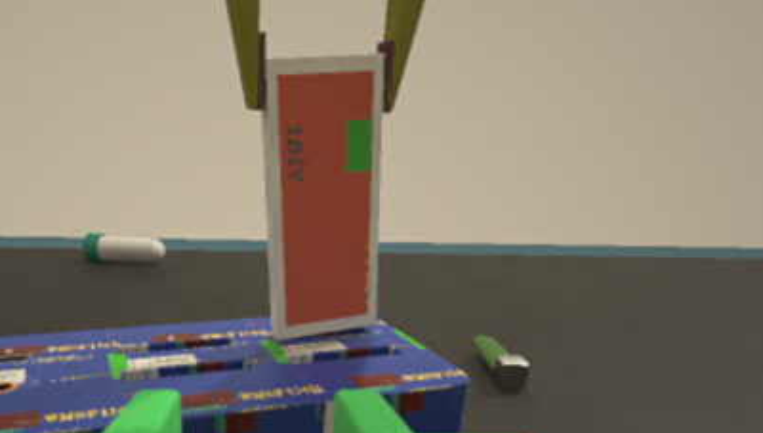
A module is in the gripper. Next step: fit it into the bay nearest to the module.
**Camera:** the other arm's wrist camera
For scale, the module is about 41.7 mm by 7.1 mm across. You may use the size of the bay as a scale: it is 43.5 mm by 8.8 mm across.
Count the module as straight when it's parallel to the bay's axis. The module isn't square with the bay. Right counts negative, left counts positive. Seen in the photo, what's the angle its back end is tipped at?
4°
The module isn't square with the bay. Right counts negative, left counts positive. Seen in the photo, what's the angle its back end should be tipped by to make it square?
-4°
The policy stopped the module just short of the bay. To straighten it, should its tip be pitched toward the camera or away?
Its tip should be pitched toward the camera.
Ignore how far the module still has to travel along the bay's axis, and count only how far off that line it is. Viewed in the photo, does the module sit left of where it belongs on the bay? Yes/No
No
